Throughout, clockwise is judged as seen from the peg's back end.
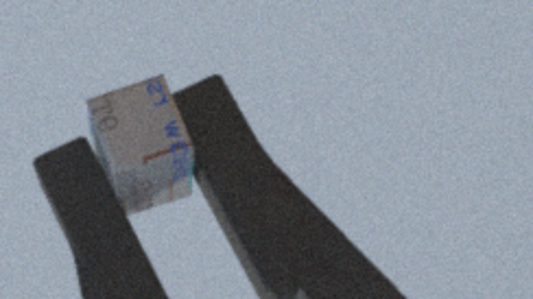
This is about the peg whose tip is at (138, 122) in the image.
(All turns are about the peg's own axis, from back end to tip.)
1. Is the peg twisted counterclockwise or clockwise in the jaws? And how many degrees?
6° counterclockwise
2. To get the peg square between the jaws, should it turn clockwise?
Yes
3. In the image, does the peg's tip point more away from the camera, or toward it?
Toward
